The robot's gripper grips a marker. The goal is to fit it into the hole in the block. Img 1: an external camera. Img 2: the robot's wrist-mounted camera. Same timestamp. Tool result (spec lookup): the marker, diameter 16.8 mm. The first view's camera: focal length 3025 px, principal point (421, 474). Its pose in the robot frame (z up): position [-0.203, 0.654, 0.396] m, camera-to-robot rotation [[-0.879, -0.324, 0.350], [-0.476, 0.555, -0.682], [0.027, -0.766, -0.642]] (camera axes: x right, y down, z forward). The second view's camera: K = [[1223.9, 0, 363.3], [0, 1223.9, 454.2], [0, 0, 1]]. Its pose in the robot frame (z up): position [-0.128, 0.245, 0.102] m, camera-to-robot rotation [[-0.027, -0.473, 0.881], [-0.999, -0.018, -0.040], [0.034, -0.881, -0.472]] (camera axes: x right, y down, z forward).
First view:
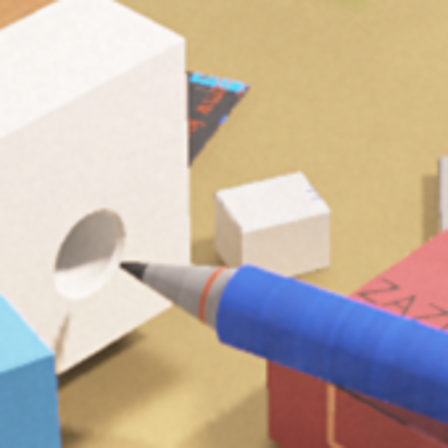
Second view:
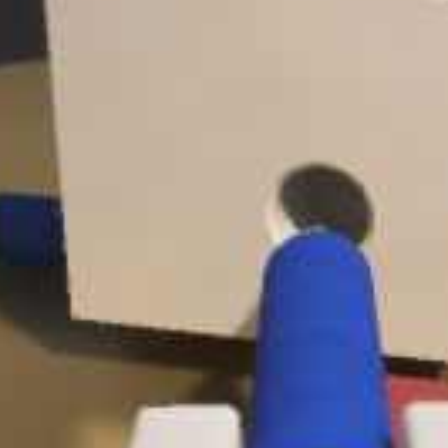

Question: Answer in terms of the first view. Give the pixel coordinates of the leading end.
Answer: (120, 264)
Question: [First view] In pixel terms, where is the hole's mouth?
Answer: (90, 253)
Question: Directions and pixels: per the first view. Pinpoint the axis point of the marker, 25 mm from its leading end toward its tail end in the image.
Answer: (228, 301)
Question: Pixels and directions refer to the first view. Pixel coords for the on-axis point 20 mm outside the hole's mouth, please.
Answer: (159, 294)
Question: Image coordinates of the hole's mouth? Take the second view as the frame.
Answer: (319, 217)
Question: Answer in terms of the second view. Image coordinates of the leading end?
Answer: (316, 228)
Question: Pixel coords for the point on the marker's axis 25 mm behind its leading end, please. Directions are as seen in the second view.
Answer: (317, 278)
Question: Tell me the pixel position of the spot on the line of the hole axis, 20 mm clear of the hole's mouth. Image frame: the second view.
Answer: (290, 252)
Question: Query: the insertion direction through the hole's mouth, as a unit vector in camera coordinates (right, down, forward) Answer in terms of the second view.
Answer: [0.21, -0.46, 0.87]
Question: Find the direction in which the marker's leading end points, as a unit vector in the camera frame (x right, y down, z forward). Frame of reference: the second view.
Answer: [-0.04, -0.48, 0.88]
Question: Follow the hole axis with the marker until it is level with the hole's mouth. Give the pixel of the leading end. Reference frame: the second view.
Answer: (327, 215)
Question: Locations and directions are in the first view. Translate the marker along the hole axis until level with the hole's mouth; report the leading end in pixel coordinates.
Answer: (94, 249)
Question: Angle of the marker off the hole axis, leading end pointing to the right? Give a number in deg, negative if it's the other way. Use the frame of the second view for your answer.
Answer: -14
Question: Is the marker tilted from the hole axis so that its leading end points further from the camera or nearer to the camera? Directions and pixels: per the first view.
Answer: nearer
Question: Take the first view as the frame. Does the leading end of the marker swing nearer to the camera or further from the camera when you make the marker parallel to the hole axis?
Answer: further
